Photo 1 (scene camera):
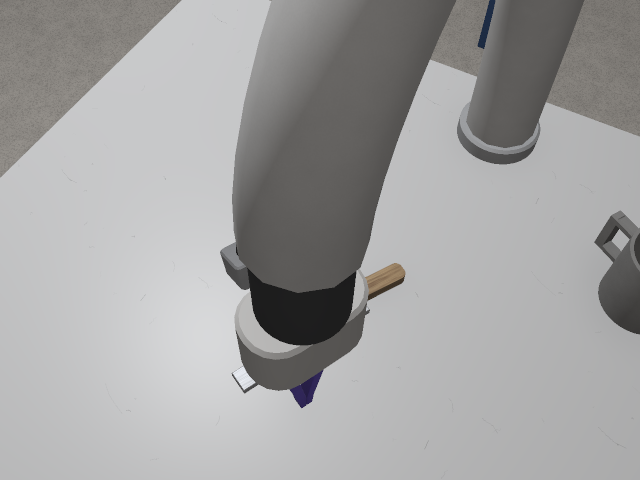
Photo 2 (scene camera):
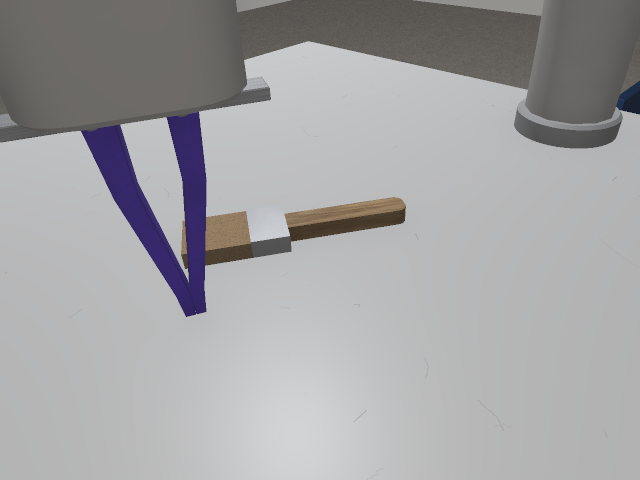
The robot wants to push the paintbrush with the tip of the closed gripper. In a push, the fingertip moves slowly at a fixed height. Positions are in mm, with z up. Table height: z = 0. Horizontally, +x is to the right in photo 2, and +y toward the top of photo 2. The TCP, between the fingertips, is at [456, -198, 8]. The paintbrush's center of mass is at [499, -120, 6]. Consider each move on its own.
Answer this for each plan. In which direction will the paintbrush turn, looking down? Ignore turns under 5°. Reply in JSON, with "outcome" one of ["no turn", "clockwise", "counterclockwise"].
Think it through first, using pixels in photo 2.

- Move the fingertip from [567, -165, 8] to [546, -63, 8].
Center of mass: [279, 228]
Path: [383, 262] to [343, 182]
Looking along the push, its line passes 57 mm right of the center of mass.
Pushing on the right turns it counterclockwise.
Answer: {"outcome": "counterclockwise"}

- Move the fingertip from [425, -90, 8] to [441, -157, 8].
Center of mass: [279, 228]
Path: [184, 207] to [186, 263]
Looking along the push, its line passes 65 mm right of the center of mass.
Pushing on the right turns it counterclockwise.
Answer: {"outcome": "counterclockwise"}

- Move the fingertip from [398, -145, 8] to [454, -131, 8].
Center of mass: [279, 228]
Path: [125, 255] to [213, 239]
The line of the push goes through the center of mass.
That leaves almost no lever to turn it.
Answer: {"outcome": "no turn"}

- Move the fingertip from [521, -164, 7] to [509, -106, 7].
Center of mass: [279, 228]
Path: [309, 266] to [294, 216]
Looking along the push, its line passes 12 mm right of the center of mass.
Pushing on the right turns it counterclockwise.
Answer: {"outcome": "counterclockwise"}

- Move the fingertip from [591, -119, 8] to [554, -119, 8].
Center of mass: [279, 228]
Path: [411, 219] to [358, 222]
The line of the push goes through the center of mass.
That leaves almost no lever to turn it.
Answer: {"outcome": "no turn"}
